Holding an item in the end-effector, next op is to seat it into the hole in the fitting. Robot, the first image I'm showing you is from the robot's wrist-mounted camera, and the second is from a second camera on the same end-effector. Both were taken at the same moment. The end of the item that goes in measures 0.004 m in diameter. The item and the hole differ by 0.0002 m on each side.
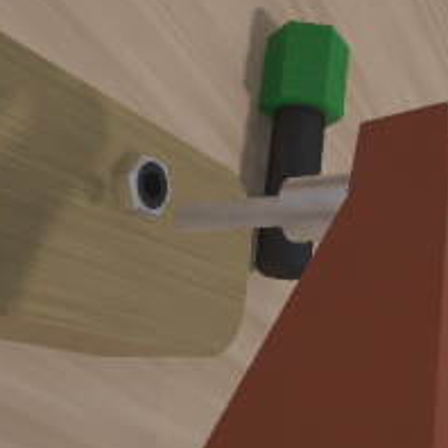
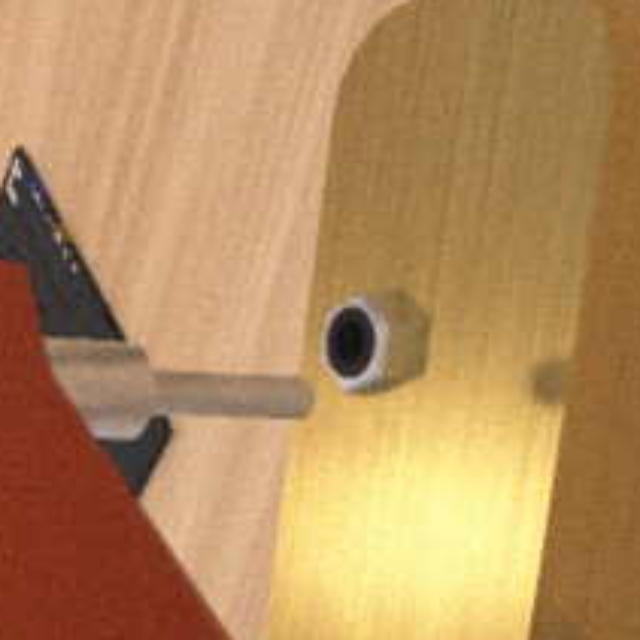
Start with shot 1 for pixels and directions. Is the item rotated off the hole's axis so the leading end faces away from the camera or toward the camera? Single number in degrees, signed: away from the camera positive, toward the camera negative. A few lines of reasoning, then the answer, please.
If it were straight, the item would be seen about 54° from end-on
It's seen about 54° from end-on
Its rear end leans 54 - 54 = 0°
Answer: 0
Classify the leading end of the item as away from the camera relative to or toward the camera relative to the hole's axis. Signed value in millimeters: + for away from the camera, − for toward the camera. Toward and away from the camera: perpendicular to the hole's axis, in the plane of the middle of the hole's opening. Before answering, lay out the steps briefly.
Shot 1: leading end at (180, 218), hole at (152, 185)
Shot 2: leading end at (305, 398), hole at (350, 342)
Let g be the gap along the axis, d the offset away from shot 1's camera, and s the offset downward in shot 1
s ≈ 5.2 mm
In shot 1 it looks 3.4 mm out along the axis: 0.79 g + 0.61 d - 0.02 s = 3.4
In shot 2 it looks 5.4 mm across the axis (down is positive): -0.97 d - 0.24 s = 5.4
Solving: g = 9.7 mm, d = -6.9 mm
Answer: -6.9
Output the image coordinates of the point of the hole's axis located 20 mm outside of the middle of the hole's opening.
(266, 174)
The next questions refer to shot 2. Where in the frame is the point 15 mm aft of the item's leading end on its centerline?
(160, 392)
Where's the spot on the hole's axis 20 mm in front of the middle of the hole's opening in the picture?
(171, 331)
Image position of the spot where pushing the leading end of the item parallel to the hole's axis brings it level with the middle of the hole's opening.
(393, 402)
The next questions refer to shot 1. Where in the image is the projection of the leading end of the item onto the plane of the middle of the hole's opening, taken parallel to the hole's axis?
(125, 222)
